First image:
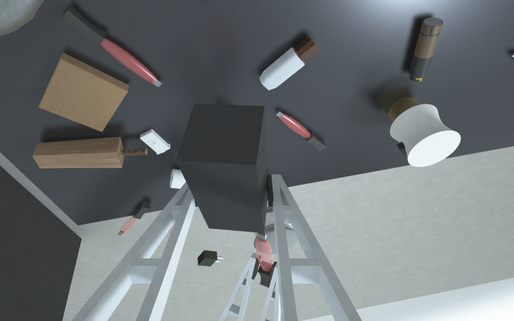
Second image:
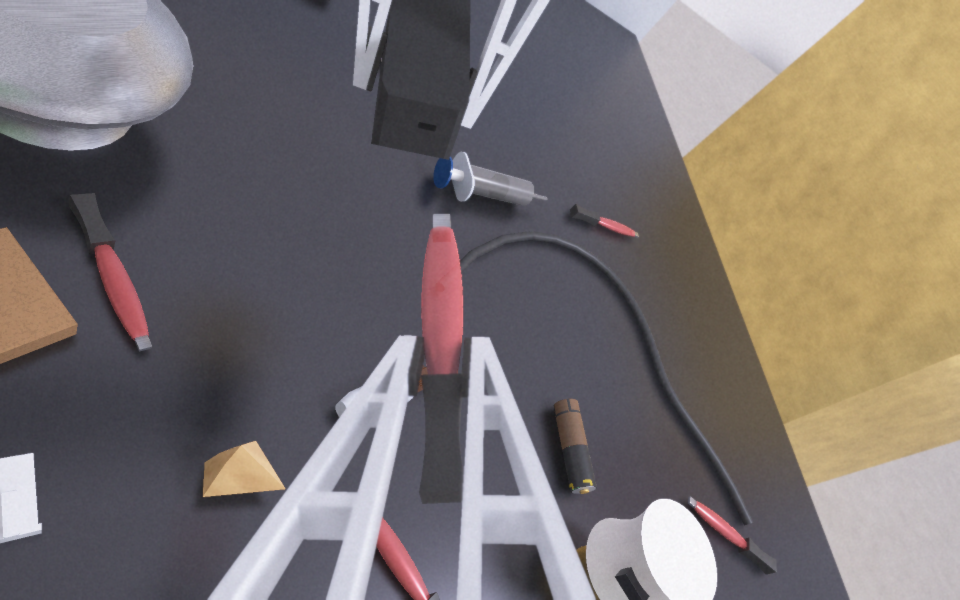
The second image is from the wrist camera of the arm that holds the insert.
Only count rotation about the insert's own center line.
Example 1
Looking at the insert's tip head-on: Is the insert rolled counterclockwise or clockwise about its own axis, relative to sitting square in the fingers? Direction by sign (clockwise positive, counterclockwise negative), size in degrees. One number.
0
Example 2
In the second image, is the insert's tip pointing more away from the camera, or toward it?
away
